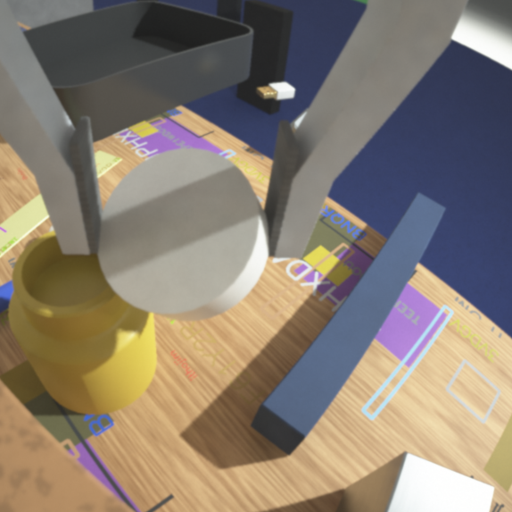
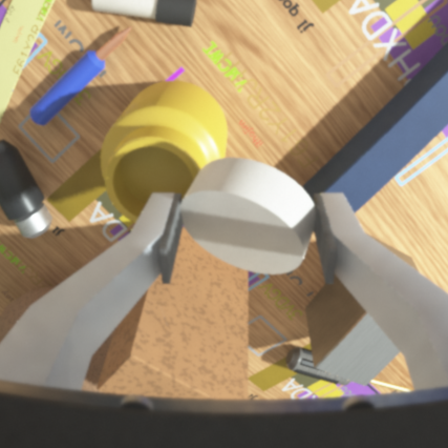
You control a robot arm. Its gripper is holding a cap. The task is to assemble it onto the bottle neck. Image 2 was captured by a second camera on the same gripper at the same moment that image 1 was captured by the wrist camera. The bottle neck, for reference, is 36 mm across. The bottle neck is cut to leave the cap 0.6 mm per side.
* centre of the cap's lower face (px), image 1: (192, 243)
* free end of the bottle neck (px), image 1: (68, 266)
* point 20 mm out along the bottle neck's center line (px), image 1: (55, 216)
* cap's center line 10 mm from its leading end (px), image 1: (178, 231)
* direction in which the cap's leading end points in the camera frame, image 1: [0.36, 0.28, 0.89]
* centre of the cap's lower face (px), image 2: (255, 202)
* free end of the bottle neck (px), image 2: (152, 185)
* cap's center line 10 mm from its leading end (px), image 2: (244, 226)
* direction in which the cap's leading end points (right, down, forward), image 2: [0.37, -0.69, 0.62]
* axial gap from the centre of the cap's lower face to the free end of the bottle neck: 12 mm
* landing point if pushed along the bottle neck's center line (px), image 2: (255, 187)
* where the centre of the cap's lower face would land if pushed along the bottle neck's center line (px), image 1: (190, 270)

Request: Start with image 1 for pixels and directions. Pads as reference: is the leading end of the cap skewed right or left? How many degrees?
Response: right, 21.4°

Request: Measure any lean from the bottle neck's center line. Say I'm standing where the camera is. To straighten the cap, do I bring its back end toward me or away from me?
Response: Away

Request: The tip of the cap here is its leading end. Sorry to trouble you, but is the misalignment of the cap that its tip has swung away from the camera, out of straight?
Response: Yes

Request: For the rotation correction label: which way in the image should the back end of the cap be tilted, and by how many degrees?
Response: Right, 26.0°

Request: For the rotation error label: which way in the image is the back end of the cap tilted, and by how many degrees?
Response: Left, 26.0°

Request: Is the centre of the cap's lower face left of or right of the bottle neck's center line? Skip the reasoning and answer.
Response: right

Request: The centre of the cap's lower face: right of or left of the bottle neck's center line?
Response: right

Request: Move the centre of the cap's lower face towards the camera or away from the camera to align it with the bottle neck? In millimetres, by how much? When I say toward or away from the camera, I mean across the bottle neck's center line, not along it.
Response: away, 8 mm
